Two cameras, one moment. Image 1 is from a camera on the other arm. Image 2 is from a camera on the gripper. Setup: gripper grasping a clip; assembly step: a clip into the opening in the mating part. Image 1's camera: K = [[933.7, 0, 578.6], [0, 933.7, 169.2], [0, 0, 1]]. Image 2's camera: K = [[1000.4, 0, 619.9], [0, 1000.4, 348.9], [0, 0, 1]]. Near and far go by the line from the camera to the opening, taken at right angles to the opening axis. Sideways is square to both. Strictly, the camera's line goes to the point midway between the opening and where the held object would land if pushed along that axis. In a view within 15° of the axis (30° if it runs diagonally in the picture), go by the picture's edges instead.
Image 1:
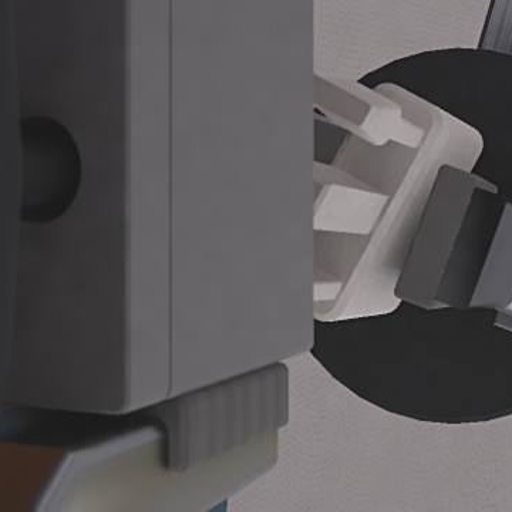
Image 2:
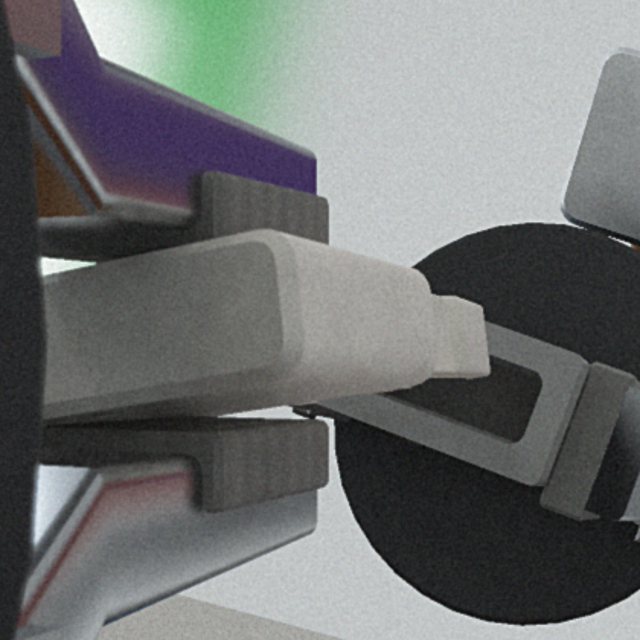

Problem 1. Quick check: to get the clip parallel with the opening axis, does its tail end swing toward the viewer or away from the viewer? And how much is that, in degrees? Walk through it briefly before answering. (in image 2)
Tip at (387, 356)
30 mm back along its center line: (212, 341)
If it were straight, that would be at (260, 305)
The difference has a component of 32.5 px away from the viewer
At about 10.94 px/mm, that's 32.5 / 10.94 = 3.0 mm
Its tail end leans asin(3.0 / 30) = 6° that way, so its tip points toward the viewer
Final answer: Toward, 6 deg

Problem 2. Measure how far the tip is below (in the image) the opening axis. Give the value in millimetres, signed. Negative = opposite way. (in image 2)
0.0

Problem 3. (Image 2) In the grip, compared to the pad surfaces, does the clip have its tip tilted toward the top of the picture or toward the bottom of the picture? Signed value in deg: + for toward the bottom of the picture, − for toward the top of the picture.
3

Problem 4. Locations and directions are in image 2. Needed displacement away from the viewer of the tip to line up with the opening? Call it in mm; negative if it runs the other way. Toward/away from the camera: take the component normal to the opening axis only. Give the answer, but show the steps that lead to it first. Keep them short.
Image 2: tip at (387, 356), opening at (425, 371)
Image 1: tip at (287, 188), opening at (241, 169)
Let g be the gap along the axis, d the offset away from image 2's camera, and s the offset downward in image 2
s ≈ 0.0 mm
In image 2 it looks 4.6 mm out along the axis: 0.34 g + 0.94 d = 4.6
In image 1 it looks 4.7 mm out along the axis: 0.59 g + 0.02 d - 0.81 s = 4.7
Solving: g = 7.9 mm, d = 2.0 mm
Final answer: -2.0

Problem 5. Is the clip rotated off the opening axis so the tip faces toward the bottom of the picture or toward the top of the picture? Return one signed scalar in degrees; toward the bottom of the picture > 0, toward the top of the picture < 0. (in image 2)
-8

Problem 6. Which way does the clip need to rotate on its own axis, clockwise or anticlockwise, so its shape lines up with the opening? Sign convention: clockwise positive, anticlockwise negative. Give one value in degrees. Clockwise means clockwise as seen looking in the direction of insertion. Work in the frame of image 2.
27

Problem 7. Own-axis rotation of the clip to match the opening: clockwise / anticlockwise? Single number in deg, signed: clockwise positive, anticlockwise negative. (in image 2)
27

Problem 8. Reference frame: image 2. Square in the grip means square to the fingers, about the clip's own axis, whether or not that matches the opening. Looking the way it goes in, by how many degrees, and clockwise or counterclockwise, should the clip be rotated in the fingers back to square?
It should be rotated 9° clockwise back to square.

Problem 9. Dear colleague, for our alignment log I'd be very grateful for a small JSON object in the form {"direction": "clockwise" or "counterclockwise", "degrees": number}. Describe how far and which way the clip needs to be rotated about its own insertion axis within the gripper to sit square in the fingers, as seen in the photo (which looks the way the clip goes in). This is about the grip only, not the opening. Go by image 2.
{"direction": "clockwise", "degrees": 9}
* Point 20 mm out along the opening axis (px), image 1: (345, 169)
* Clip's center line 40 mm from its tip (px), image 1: (407, 210)
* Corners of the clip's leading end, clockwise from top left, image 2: (290, 338), (482, 304), (490, 375), (297, 405)
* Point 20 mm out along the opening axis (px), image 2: (362, 346)
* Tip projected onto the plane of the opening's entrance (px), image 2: (410, 365)
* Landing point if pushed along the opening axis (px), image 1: (241, 190)

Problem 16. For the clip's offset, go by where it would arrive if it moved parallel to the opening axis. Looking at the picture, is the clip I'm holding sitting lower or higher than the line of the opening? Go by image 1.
lower

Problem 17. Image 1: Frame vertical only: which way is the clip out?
Toward the bottom
